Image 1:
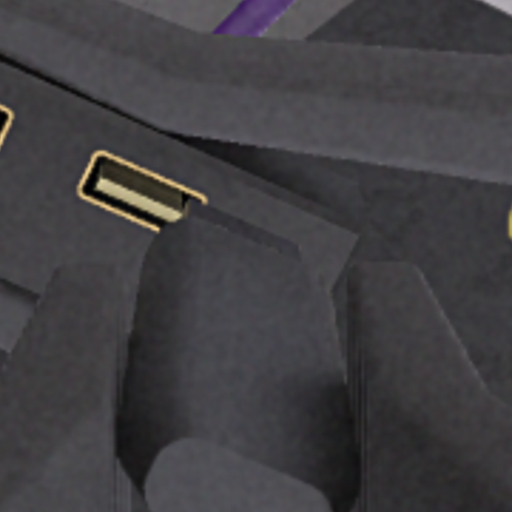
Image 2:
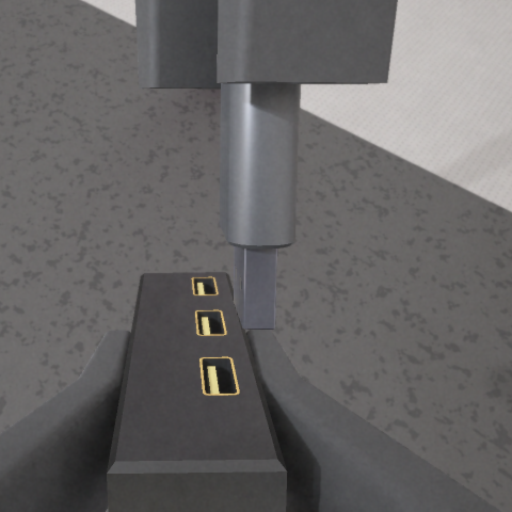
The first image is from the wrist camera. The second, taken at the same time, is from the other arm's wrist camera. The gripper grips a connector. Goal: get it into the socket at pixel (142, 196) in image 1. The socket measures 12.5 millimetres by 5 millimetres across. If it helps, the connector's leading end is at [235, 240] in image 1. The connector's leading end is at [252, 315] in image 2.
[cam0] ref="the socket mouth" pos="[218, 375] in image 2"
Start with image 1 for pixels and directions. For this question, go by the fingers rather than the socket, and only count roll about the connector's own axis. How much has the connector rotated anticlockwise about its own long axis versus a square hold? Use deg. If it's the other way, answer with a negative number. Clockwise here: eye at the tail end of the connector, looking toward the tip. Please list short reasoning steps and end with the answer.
Across its tip, its midline runs from [180, 215] to [290, 264]
Square in the fingers, that would run from [174, 240] to [296, 239]
So it's rolled about 25° clockwise
Final answer: -25
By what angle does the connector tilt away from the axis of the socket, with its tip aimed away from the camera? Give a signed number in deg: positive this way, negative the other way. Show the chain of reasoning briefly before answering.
If it were straight, the connector would be seen about 21° from end-on
It's seen about 19° from end-on
Its tail end leans 21 - 19 = 2° nearer to the camera, so its tip points further from the camera
Final answer: +2
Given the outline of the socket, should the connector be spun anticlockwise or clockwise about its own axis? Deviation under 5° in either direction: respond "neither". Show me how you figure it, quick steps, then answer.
Across its tip, its midline runs from [180, 215] to [290, 264]
Matched to the socket, that would run from [180, 215] to [290, 265]
So it's rolled about 1° anticlockwise
Final answer: neither
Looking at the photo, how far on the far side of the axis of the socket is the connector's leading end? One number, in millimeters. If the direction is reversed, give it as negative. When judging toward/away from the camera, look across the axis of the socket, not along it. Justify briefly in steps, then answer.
Image 1: tip at [235, 240], socket at [142, 196]
Image 2: tip at [252, 315], socket at [218, 375]
Let g be the gap along the axis, d the offset away from image 1's camera, and s the offset to the right in image 1
s ≈ 9.7 mm
In image 1 it looks 3.3 mm out along the axis: 0.33 g + 0.94 d - 0.08 s = 3.3
In image 2 it looks 8.7 mm out along the axis: 0.89 g - 0.22 d - 0.41 s = 8.7
Solving: g = 14.1 mm, d = -0.6 mm
Final answer: -0.6
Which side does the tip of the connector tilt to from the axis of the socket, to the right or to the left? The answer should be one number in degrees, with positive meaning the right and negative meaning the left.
+1
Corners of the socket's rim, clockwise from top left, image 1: [98, 152], [204, 199], [185, 239], [79, 192]
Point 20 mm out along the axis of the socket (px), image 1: [134, 265]
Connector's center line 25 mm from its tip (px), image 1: [236, 340]
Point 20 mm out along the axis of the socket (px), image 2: [218, 259]
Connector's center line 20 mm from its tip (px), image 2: [256, 179]
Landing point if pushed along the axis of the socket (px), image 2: [251, 401]
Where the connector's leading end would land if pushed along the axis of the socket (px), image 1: [232, 193]
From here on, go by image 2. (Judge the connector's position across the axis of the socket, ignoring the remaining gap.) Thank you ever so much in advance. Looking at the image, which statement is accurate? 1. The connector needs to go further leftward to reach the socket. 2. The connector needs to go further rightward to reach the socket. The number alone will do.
1
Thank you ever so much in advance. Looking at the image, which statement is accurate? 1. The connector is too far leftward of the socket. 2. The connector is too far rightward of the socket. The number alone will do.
2
